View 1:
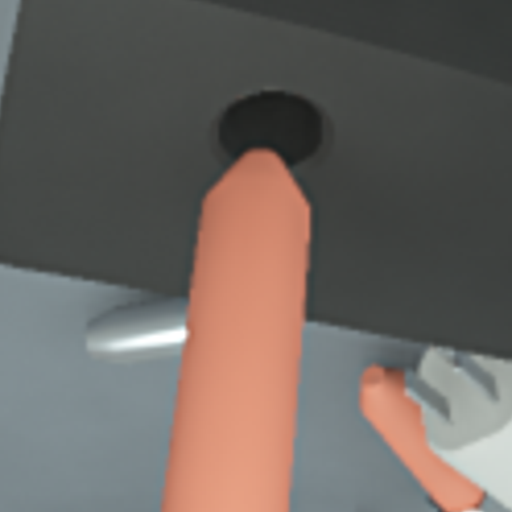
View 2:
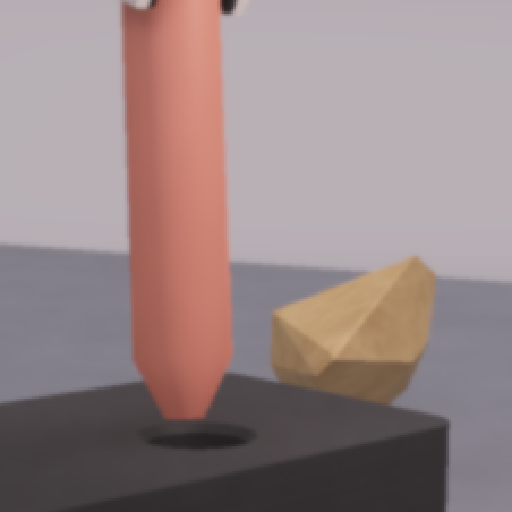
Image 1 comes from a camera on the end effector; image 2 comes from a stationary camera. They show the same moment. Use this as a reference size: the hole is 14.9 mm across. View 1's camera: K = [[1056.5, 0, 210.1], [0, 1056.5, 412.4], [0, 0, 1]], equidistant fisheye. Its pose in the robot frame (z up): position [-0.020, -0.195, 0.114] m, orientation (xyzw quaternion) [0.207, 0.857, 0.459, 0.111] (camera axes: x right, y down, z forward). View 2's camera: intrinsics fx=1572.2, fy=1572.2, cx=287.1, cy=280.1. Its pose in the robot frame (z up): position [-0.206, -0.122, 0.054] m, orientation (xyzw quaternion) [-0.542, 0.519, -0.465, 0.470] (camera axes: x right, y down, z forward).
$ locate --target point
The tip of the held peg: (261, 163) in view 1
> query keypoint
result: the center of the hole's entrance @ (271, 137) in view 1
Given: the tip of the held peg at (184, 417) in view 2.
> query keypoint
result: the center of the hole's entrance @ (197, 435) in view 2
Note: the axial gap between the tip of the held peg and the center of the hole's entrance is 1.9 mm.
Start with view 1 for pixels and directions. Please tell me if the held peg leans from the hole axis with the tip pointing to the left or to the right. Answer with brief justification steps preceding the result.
Tip at (261, 163)
30 mm back along its center line: (242, 347)
If it were straight, that would be at (268, 332)
The difference has a component of 27.8 px to the left
At about 8.14 px/mm, that's 27.8 / 8.14 = 3.4 mm
Its rear end leans asin(3.4 / 30) = 7° that way, so its tip points to the right
So: Right
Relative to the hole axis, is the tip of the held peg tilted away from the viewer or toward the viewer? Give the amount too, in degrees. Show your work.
Tip at (261, 163)
30 mm back along its center line: (242, 347)
If it were straight, that would be at (268, 332)
The difference has a component of 16.1 px away from the viewer
At about 4.96 px/mm, that's 16.1 / 4.96 = 3.2 mm
Its rear end leans asin(3.2 / 30) = 6° that way, so its tip points toward the viewer
So: Toward, 6 degrees
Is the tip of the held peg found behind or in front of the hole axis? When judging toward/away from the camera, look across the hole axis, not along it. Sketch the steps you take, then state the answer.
View 1: tip at (261, 163), hole at (271, 137)
View 2: tip at (184, 417), hole at (197, 435)
Let g be the gap along the axis, d the offset away from view 1's camera, and s the offset to the right in view 1
s ≈ -1.6 mm
In view 1 it looks 3.5 mm out along the axis: 0.66 g + 0.75 d + 0.01 s = 3.5
In view 2 it looks 2.5 mm out along the axis: 0.97 g + 0.1 d - 0.2 s = 2.5
Solving: g = 1.9 mm, d = 3.0 mm
So: Behind
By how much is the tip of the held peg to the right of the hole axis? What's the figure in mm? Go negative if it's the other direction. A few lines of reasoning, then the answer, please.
Tip at (261, 163), hole at (271, 137)
Gap along the axis ≈ 1.9 mm
Pushed straight in, it lands at (260, 154)
Its miss has a component of 11.6 px to the left
Scale that way ≈ 7.15 px/mm
Offset = 11.6 / 7.15 = 1.6 mm
So: -1.6
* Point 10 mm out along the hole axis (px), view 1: (274, 187)
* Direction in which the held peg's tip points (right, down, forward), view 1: [0.11, -0.89, 0.45]
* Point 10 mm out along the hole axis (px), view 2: (197, 367)
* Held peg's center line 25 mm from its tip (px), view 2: (178, 247)
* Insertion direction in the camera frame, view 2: [-0.02, 0.99, 0.13]
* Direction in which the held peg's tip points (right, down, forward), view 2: [0.03, 1.00, -0.02]
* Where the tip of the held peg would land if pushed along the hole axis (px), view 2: (184, 430)
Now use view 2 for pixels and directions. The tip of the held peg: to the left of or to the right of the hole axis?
Left
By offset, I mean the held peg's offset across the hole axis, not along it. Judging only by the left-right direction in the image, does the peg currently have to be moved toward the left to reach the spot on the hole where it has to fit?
No
